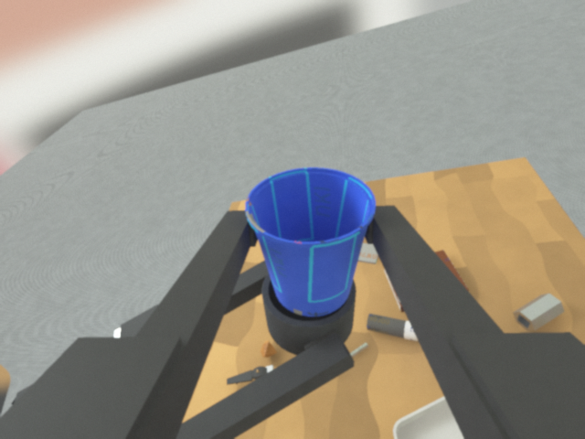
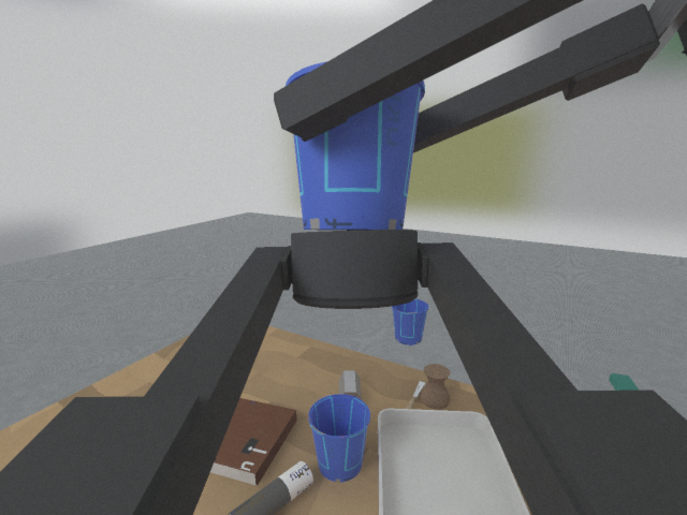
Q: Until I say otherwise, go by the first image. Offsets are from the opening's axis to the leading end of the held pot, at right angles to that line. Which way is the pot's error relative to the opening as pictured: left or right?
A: Right

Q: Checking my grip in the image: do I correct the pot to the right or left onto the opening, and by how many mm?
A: Left, 2 mm

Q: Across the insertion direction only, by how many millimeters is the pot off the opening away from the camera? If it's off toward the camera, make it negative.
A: +1 mm

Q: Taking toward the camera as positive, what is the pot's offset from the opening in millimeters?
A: -1 mm

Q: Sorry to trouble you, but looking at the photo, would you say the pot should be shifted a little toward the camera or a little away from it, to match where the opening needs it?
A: toward

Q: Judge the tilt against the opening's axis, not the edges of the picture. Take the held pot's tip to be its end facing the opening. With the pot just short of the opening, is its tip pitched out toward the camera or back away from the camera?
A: Back away from the camera
